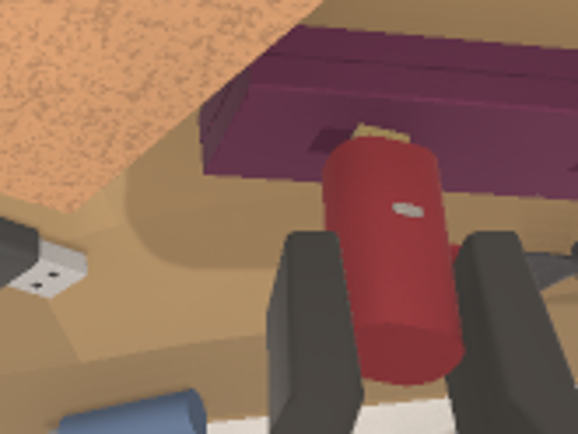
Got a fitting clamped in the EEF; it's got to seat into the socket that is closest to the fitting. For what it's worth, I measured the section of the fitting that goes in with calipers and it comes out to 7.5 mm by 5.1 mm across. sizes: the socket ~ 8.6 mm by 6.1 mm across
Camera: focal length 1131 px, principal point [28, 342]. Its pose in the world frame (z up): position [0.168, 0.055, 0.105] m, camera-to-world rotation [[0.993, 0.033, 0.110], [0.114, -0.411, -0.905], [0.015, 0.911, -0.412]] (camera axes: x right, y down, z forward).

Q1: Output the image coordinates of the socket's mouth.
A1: [342, 142]
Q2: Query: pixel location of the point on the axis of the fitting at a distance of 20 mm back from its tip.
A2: [386, 247]
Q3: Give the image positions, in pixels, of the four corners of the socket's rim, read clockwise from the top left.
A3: [322, 127], [379, 132], [361, 155], [306, 151]
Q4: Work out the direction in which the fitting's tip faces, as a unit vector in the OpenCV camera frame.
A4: [0.10, -0.82, 0.57]
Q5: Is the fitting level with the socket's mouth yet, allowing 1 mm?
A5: Yes
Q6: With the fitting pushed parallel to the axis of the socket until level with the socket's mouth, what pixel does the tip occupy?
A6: [374, 135]
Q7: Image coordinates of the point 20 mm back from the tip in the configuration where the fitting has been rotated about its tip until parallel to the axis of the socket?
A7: [396, 263]
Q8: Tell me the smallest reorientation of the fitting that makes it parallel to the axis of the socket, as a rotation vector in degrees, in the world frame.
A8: [9, 8, 0]
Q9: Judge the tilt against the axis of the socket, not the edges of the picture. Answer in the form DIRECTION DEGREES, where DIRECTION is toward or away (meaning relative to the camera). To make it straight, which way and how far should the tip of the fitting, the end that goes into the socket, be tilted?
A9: toward 12.0
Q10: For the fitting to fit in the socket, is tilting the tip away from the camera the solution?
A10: No
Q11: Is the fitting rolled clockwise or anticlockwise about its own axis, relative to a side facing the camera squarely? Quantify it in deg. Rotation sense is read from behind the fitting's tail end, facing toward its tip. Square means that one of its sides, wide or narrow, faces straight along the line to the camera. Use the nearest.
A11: Unclear from this view: probably between 50.0° clockwise and 21.0° clockwise. I'd look again from closer, or from another side.
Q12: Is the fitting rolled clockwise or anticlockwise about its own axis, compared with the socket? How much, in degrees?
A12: Can't tell exactly from this view: probably between 22.0° clockwise and 7.0° anticlockwise. I'd look again from closer, or from another side.
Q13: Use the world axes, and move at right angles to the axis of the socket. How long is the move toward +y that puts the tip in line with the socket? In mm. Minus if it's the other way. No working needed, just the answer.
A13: -2.1
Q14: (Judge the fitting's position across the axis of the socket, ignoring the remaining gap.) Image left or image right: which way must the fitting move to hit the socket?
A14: Image left
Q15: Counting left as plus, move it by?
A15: 4.6 mm
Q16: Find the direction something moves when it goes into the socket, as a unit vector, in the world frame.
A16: [0.00, 0.00, -1.00]
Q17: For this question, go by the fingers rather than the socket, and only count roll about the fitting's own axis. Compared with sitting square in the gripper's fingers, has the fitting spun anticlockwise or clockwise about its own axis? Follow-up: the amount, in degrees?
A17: Can't tell exactly from this view: probably between 19.0° clockwise and 10.0° anticlockwise. I'd look again from closer, or from another side.
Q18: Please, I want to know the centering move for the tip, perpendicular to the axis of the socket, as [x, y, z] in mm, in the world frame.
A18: [-4.1, -2.1, 0.0]
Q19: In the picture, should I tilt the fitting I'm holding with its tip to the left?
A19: Yes
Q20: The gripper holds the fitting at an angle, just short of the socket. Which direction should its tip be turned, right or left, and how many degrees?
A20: Left, 2.8 degrees
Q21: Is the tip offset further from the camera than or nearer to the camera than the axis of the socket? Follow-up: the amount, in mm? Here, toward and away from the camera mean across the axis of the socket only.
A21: 0.1 mm nearer
